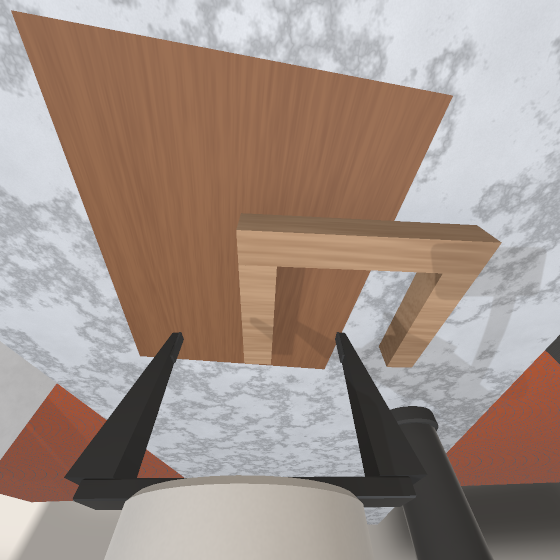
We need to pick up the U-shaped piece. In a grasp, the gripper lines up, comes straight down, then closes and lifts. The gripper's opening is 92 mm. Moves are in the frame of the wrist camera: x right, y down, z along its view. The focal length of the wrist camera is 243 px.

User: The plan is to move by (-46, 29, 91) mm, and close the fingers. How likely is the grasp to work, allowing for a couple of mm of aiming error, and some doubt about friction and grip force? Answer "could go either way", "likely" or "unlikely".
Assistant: unlikely
